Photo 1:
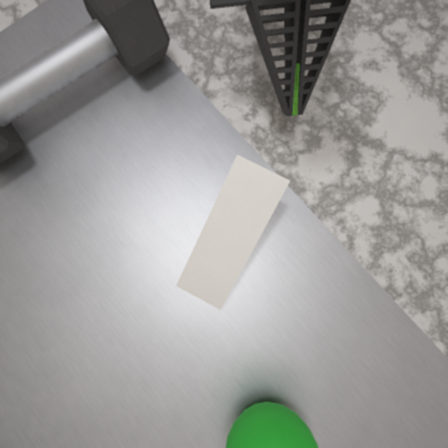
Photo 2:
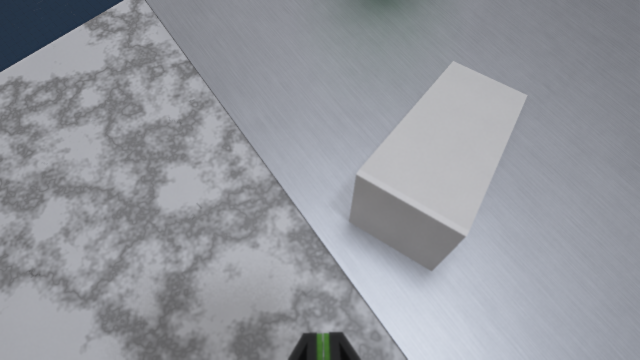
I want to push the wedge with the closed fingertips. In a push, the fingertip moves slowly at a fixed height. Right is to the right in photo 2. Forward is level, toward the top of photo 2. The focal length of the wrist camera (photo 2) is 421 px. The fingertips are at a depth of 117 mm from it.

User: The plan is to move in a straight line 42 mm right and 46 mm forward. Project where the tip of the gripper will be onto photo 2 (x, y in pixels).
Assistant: [451, 194]

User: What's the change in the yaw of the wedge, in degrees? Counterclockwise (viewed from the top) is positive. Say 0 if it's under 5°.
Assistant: 11

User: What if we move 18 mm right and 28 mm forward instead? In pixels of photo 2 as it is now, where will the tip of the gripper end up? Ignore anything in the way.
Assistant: [382, 248]
